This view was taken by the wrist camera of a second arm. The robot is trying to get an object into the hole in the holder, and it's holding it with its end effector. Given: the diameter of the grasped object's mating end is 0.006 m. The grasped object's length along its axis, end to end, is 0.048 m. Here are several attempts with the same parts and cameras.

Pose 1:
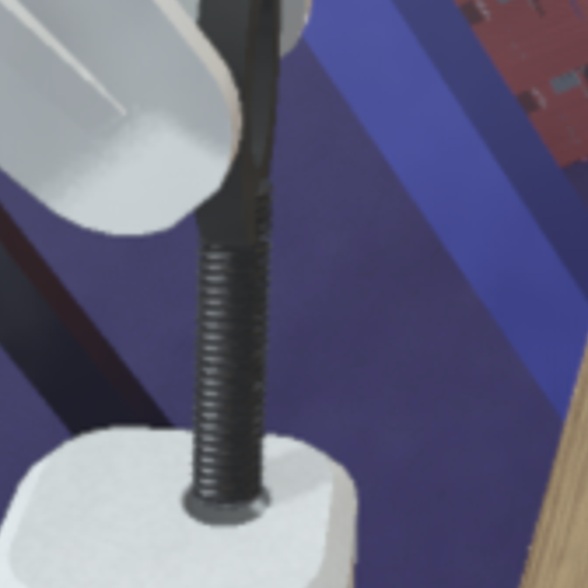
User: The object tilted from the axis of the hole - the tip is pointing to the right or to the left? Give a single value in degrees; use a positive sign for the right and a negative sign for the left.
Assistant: -1.7
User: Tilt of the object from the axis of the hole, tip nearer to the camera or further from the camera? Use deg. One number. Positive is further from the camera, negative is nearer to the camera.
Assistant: -8.7
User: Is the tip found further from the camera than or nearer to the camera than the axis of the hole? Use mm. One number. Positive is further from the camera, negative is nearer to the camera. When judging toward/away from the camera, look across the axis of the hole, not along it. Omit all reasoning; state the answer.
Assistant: -0.1
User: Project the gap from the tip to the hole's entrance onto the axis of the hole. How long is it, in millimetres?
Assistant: 0.6 mm

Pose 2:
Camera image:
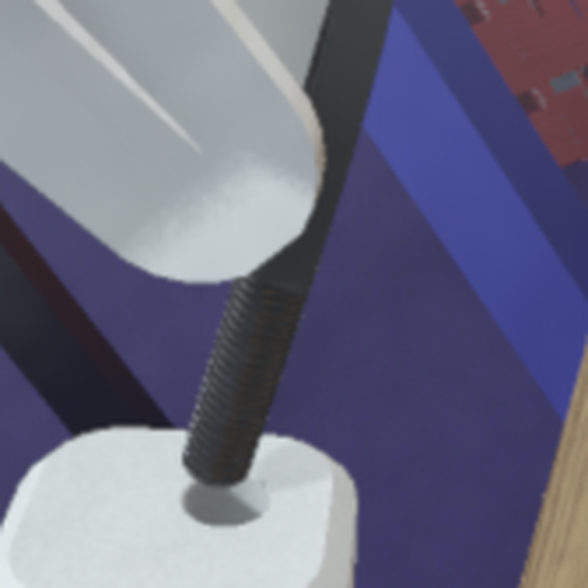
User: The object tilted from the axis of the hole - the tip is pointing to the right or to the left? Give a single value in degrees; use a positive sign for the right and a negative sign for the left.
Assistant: -13.3
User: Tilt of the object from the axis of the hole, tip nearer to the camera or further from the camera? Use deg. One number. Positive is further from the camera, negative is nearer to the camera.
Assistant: 9.0
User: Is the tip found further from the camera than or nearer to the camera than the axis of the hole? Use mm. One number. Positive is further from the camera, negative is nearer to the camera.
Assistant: 1.1
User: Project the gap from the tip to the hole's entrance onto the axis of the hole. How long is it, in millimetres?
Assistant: 2.6 mm

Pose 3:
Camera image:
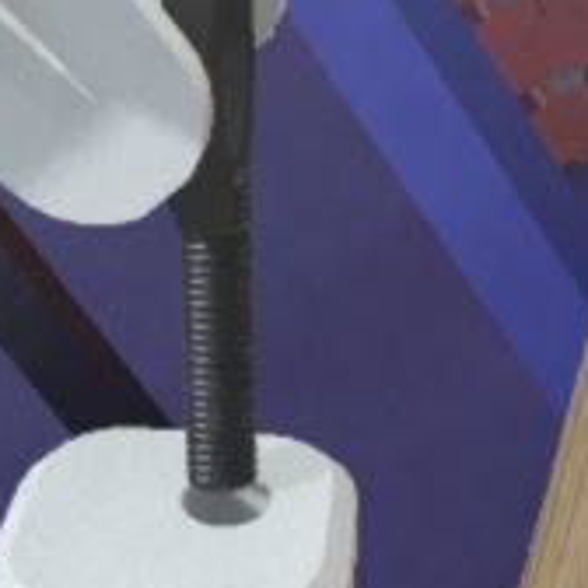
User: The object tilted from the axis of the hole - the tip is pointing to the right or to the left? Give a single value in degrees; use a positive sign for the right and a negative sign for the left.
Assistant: 1.2
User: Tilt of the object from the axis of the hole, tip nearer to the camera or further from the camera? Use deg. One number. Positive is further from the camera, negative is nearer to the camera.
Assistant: -6.8
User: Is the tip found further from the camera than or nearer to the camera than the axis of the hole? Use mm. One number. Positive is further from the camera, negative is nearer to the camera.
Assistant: 1.2
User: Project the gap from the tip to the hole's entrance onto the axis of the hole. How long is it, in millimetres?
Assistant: 1.2 mm

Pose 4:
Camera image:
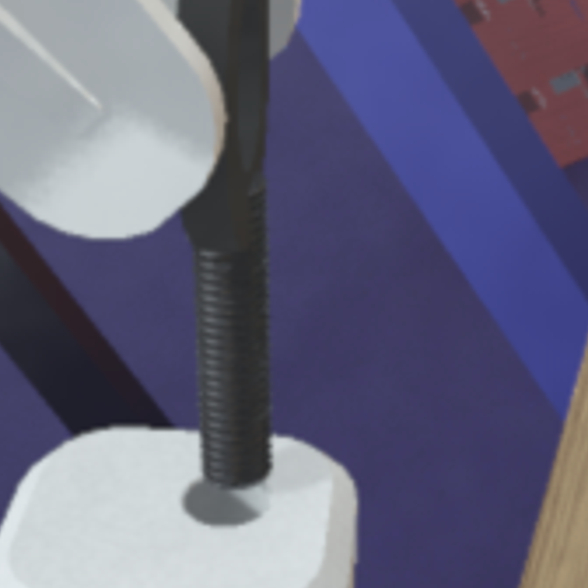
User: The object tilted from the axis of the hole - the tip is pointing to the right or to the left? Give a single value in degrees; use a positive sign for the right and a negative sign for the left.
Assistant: 1.4
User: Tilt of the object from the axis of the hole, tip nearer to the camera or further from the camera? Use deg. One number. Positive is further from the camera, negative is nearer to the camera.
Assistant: -0.2
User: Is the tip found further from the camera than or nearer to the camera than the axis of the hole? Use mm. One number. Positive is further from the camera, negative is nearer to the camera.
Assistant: 1.3
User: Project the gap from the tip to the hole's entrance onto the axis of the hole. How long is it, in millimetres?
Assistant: 1.7 mm

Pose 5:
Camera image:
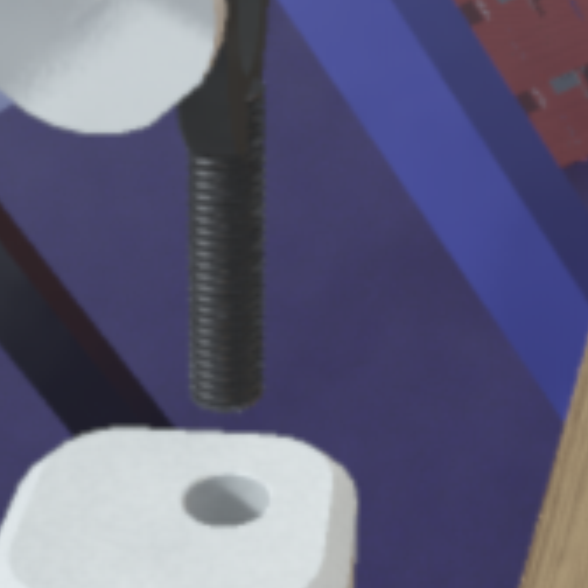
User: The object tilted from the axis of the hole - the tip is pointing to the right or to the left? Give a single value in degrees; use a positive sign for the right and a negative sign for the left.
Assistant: 0.0
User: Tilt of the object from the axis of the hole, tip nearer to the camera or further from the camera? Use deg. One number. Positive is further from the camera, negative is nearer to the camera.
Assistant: 0.0
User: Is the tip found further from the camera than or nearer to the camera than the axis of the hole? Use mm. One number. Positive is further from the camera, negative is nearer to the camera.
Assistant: 0.0
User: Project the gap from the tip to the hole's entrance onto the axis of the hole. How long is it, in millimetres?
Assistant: 10.1 mm

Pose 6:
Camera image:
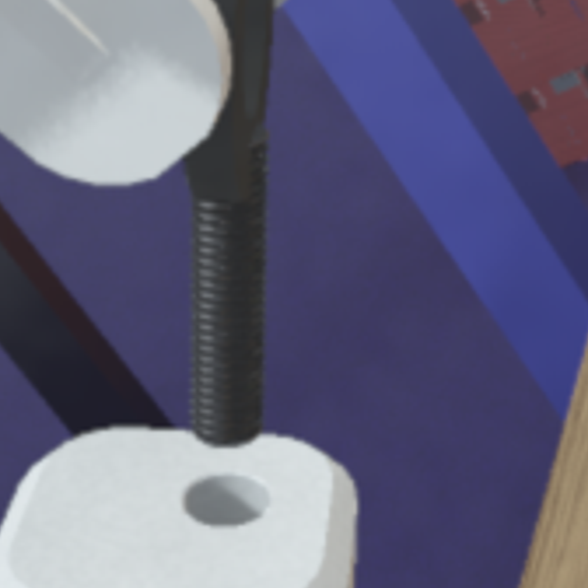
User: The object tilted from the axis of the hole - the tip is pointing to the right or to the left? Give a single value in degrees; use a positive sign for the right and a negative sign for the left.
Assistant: -0.5
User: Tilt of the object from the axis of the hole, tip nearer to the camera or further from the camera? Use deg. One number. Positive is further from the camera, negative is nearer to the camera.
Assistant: -0.4
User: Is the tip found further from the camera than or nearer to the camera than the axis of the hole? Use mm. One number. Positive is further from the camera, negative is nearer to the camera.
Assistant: 1.4
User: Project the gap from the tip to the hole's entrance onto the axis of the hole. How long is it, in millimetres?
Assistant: 5.7 mm

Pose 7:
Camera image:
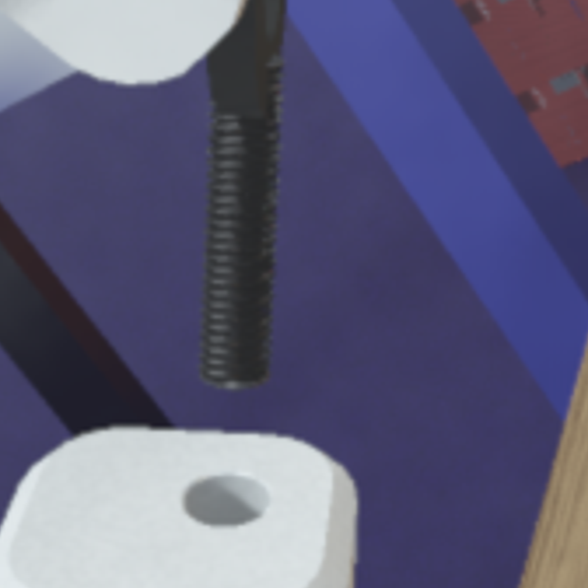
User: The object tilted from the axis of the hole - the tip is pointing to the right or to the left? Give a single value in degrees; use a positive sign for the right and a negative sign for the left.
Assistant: -2.3
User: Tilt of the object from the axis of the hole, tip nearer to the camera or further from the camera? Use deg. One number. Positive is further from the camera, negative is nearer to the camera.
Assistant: -10.4
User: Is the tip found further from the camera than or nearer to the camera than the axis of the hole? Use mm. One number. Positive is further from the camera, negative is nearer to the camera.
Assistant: 2.8
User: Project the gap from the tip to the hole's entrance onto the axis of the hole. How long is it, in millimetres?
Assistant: 9.8 mm

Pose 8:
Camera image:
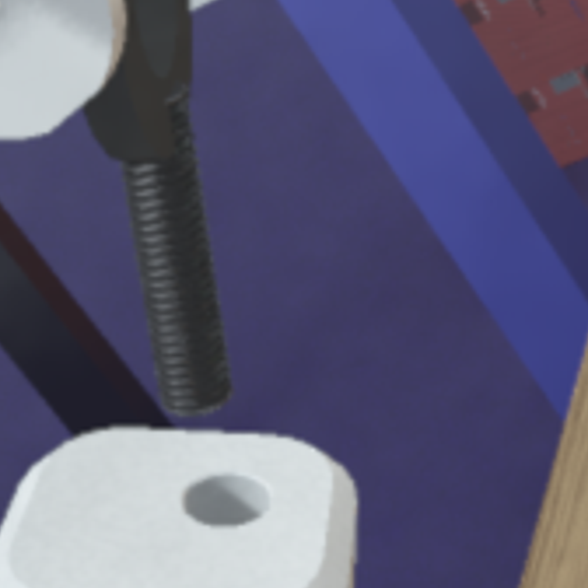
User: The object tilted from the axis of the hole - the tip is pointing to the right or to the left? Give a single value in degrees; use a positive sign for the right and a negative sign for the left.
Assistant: 7.5
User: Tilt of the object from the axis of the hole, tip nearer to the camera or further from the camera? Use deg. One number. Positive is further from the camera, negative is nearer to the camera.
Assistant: -2.0
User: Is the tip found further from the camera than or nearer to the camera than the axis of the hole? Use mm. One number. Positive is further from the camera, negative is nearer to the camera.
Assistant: 1.2
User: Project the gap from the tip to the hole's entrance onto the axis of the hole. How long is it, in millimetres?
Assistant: 9.0 mm
